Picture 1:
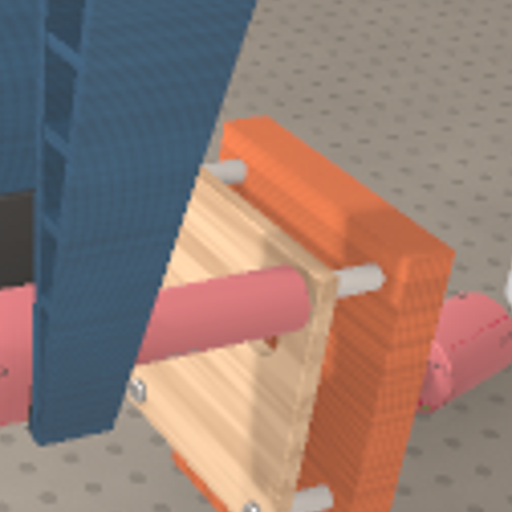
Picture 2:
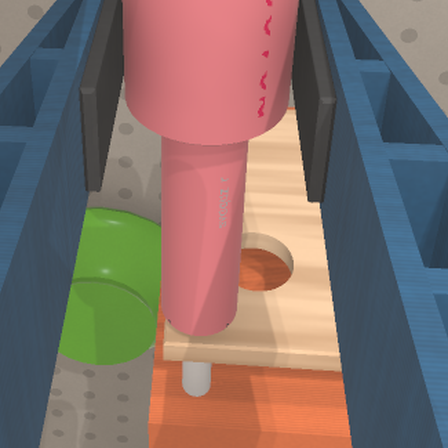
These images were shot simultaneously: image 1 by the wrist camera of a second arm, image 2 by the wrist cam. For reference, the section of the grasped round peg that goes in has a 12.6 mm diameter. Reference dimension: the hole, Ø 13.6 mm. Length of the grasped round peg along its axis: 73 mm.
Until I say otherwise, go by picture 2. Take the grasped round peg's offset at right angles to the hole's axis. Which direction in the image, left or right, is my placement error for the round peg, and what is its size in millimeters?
Left, 9.3 mm
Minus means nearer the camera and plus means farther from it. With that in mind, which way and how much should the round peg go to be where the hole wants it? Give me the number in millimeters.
+12.3 mm
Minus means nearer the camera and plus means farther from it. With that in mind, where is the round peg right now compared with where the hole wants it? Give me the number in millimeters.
-12.3 mm
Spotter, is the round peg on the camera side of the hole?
Yes
